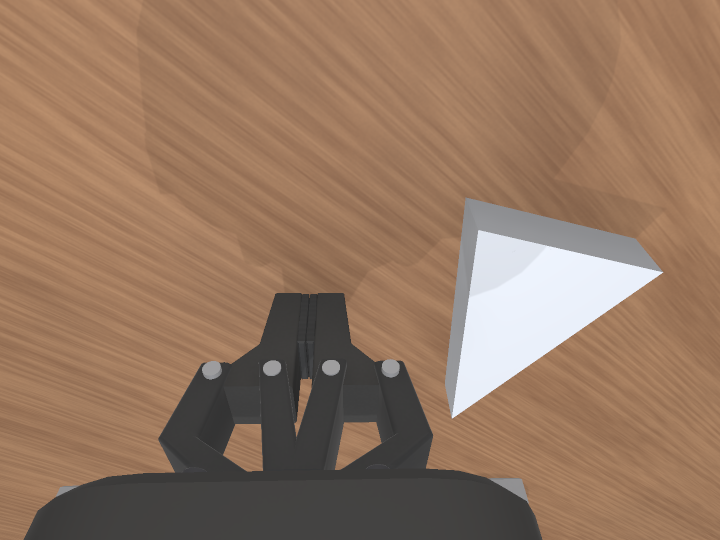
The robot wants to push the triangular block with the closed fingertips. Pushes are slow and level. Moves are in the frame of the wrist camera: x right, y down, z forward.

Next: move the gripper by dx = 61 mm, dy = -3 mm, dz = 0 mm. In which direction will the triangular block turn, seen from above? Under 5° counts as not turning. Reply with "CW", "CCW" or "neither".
neither

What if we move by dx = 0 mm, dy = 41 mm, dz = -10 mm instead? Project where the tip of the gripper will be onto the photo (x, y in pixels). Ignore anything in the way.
[307, 453]

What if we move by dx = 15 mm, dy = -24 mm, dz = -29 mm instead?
[356, 231]
